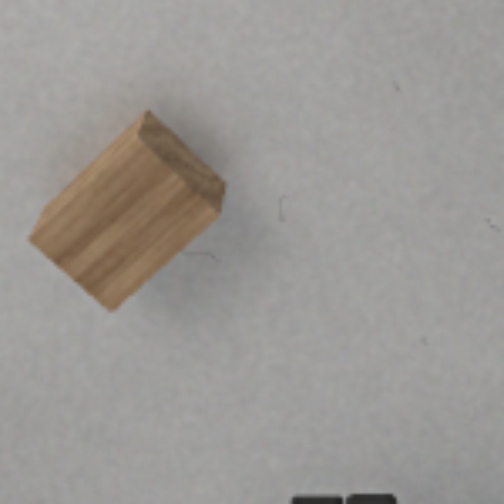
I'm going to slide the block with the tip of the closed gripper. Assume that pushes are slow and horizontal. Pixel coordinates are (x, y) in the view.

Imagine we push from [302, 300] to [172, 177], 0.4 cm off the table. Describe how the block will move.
It slides, and turns counterclockwise by about 45° (seen from above).
